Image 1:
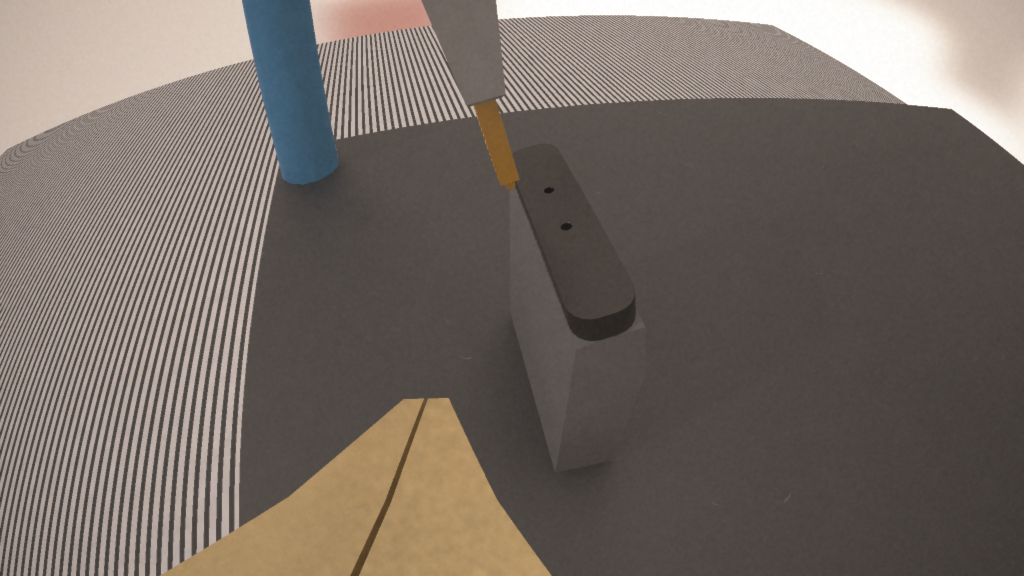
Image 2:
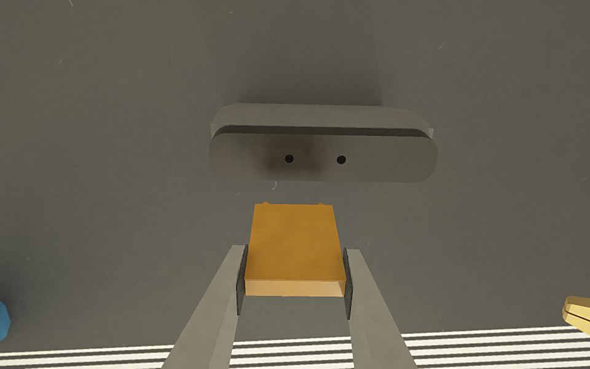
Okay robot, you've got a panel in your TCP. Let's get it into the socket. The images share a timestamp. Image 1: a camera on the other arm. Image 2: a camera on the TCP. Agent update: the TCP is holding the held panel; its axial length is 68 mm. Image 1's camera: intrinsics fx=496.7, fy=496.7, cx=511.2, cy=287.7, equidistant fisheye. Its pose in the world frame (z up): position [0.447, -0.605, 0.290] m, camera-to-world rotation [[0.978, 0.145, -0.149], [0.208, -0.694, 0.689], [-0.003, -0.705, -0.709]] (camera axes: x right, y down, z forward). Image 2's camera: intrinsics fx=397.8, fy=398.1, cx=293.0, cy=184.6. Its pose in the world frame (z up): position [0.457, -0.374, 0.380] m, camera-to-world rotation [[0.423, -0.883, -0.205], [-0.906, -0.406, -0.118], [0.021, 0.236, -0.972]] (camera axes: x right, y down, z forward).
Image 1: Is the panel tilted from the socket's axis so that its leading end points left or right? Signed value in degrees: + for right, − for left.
2
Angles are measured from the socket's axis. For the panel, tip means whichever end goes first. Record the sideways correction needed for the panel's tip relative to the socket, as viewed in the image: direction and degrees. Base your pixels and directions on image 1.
Left, 2°
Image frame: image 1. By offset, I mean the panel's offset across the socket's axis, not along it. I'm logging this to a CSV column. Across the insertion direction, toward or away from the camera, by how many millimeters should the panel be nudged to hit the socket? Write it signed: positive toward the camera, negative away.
10.8
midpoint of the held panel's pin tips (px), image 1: x=504, y=170
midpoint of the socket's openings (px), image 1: x=557, y=207
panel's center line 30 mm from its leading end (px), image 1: x=487, y=117
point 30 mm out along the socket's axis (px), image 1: x=547, y=156
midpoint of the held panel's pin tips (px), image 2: x=293, y=205
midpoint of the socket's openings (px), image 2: x=315, y=159
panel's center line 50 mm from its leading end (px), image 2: x=294, y=261
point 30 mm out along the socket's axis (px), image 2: x=319, y=181
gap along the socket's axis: 21.1 mm
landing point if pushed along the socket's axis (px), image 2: x=292, y=188
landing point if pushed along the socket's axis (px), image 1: x=513, y=203
